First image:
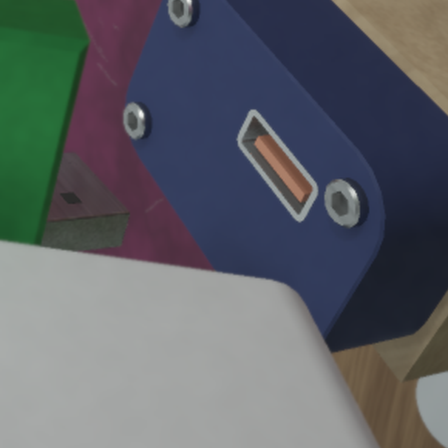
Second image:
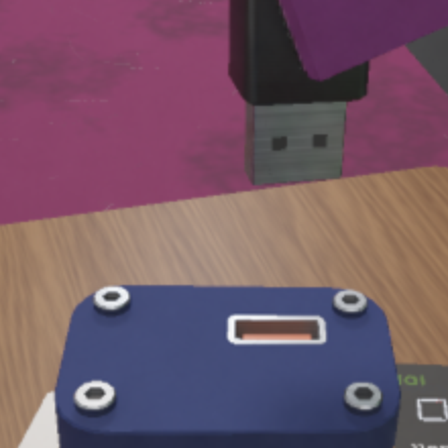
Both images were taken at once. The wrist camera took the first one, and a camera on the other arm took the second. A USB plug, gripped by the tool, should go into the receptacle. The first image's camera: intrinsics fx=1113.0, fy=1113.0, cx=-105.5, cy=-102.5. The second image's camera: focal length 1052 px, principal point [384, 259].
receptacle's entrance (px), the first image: [276, 163]
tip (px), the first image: [98, 197]
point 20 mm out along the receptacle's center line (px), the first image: [136, 184]
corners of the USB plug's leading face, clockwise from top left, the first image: [75, 150], [132, 212], [122, 247], [67, 183]
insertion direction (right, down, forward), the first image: [0.93, -0.03, 0.37]
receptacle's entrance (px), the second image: [277, 329]
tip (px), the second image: [292, 175]
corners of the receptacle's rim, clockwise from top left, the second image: [234, 319], [318, 320], [320, 340], [234, 339]
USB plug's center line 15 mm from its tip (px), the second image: [298, 65]
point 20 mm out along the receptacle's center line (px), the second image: [283, 211]
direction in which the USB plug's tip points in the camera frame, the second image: [-0.09, 0.86, 0.51]
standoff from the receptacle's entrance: 25.6 mm
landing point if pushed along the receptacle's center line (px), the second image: [284, 330]
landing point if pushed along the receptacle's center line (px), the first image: [280, 170]
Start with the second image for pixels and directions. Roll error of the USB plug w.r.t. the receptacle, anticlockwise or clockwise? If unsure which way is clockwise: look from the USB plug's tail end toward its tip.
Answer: anticlockwise
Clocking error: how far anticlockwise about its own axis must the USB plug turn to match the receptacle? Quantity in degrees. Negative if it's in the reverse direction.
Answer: -13
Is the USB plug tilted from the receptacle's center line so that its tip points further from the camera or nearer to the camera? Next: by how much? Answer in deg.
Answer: nearer, 3°
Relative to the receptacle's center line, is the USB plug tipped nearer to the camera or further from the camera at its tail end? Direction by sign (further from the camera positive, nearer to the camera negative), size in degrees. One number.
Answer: 3
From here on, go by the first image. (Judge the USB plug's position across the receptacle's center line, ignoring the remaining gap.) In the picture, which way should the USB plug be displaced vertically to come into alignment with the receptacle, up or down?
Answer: Up
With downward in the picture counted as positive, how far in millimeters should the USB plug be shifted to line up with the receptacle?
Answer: -0.8 mm
